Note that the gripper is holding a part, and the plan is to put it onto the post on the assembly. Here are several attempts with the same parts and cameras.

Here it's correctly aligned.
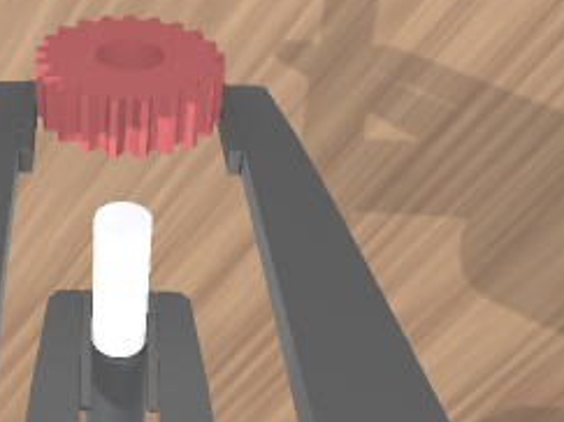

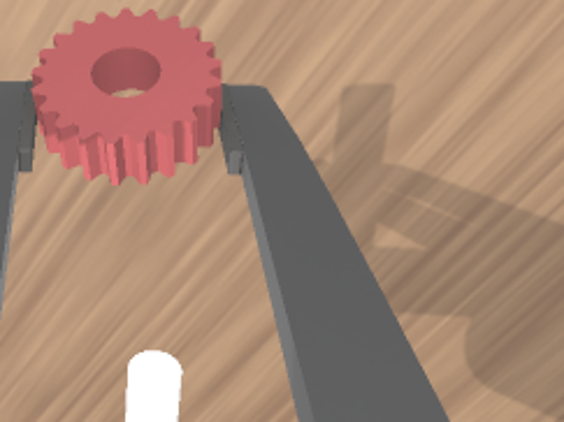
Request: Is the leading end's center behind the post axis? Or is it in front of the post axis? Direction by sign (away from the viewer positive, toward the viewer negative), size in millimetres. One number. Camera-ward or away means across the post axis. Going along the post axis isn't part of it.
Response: 3.1
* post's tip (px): (154, 370)

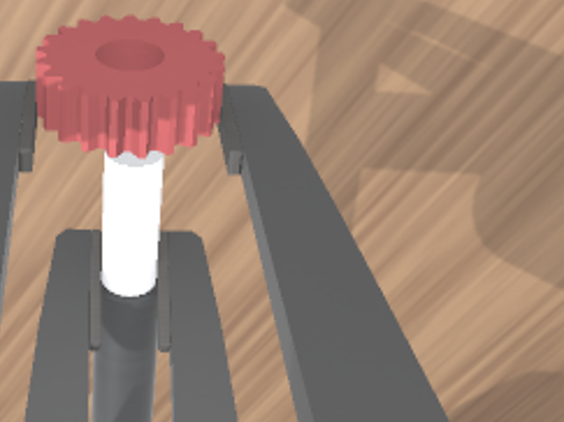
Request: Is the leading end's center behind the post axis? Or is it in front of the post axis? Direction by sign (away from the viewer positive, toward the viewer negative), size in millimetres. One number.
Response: -1.6
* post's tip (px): (134, 150)

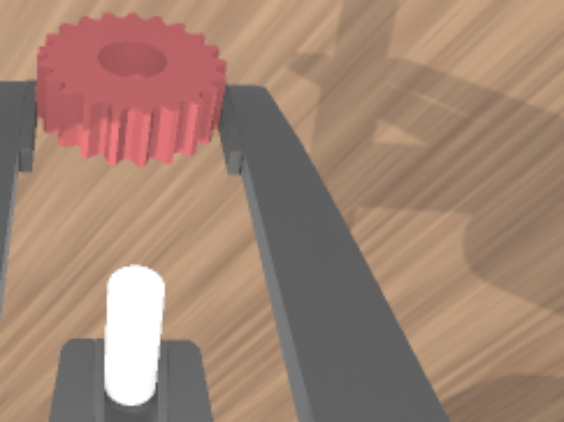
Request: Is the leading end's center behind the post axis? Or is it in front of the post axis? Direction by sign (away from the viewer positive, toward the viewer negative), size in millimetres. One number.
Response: 8.1
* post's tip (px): (136, 287)

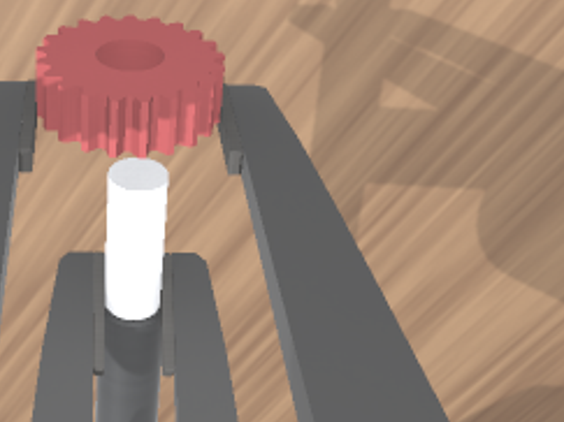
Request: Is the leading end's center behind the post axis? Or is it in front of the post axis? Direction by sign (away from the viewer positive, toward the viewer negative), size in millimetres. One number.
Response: 1.2
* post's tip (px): (138, 174)

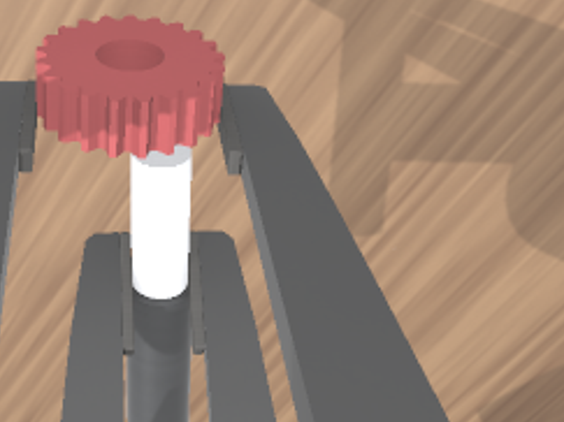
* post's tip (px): (161, 151)

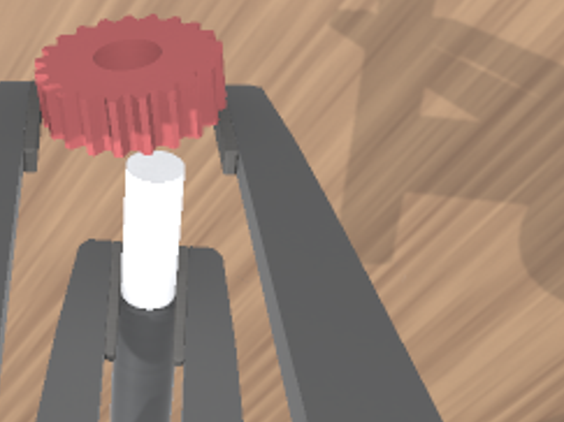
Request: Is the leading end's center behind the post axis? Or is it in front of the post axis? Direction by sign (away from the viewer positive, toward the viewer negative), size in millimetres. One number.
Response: -2.6
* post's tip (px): (155, 166)
